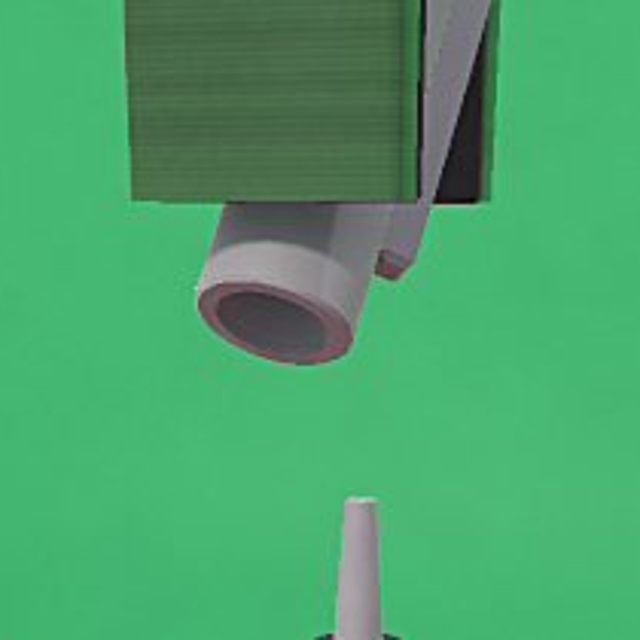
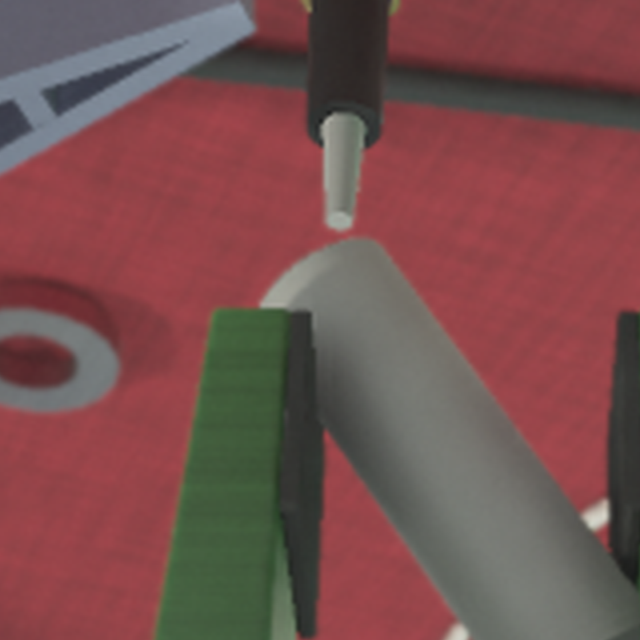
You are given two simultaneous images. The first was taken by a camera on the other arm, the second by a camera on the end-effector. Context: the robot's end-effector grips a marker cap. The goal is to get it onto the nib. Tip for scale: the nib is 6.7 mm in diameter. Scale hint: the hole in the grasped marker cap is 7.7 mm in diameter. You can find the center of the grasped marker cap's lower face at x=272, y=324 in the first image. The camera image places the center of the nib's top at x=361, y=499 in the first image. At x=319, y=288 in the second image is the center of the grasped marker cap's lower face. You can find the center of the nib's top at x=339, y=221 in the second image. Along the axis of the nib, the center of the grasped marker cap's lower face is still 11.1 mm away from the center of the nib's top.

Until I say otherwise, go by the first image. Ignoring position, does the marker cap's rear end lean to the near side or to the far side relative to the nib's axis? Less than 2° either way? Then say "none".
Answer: far side
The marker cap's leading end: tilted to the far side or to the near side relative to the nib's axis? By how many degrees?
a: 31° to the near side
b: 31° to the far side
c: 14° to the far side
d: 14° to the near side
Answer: a
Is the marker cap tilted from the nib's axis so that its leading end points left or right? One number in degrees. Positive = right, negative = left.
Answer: -15
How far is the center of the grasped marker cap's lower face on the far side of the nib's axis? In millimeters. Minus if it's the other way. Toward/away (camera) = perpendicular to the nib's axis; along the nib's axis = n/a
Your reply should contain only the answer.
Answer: 0.8
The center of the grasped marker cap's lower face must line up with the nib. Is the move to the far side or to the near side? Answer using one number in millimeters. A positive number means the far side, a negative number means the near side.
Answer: -0.8
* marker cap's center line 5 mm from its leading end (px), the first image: x=293, y=256
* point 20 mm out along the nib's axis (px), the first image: x=366, y=178
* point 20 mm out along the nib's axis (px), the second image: x=328, y=440
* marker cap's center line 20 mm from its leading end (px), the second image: x=475, y=505
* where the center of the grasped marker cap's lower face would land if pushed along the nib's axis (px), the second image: x=325, y=169
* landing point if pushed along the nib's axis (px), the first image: x=271, y=497
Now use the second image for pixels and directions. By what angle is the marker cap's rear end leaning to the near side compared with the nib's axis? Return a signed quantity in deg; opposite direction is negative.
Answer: -5
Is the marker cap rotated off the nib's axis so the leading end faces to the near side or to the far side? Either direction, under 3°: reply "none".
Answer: near side
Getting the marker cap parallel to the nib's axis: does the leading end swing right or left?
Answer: right
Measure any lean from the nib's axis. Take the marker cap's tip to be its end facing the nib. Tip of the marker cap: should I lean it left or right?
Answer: Right.
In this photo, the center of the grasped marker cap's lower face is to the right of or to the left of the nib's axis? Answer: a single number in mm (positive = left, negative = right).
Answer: 1.2
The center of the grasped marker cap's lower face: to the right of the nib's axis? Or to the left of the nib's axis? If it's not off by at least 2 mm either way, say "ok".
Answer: ok
